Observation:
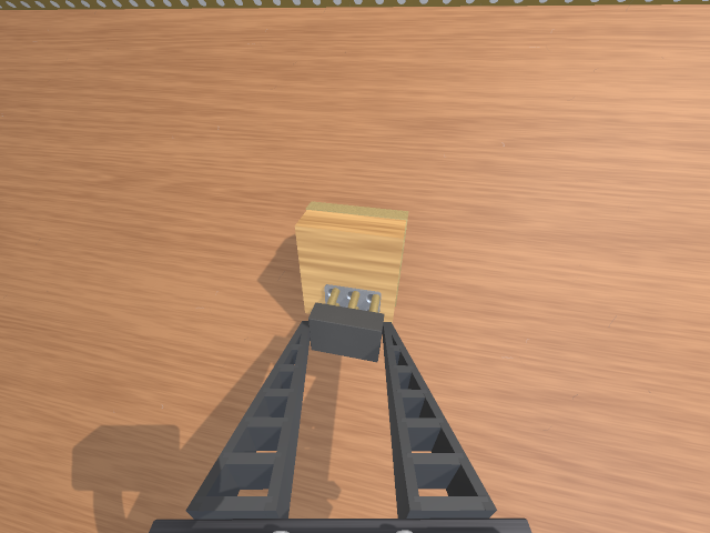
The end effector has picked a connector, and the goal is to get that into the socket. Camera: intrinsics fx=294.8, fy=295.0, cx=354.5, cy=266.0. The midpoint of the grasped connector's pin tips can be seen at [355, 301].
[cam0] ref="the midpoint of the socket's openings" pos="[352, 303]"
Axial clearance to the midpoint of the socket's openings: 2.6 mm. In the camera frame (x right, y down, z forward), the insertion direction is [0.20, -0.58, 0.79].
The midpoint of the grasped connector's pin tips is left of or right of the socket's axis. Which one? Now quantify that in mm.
Right, 1.8 mm

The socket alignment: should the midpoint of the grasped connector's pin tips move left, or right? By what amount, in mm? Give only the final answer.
Left, 1.8 mm

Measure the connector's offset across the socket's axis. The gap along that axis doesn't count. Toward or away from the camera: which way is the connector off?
Toward the camera

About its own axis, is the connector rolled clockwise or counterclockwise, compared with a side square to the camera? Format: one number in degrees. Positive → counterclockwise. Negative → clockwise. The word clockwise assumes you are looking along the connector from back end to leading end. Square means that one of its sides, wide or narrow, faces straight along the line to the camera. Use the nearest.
10

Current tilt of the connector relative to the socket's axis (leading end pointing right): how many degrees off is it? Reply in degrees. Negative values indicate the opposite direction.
0

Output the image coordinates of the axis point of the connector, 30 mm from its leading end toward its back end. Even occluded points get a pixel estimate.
[344, 340]

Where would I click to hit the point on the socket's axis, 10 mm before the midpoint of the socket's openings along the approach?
[348, 314]

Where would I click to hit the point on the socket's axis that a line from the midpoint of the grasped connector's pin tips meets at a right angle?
[351, 306]

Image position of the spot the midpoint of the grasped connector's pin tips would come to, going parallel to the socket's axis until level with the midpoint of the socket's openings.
[356, 298]
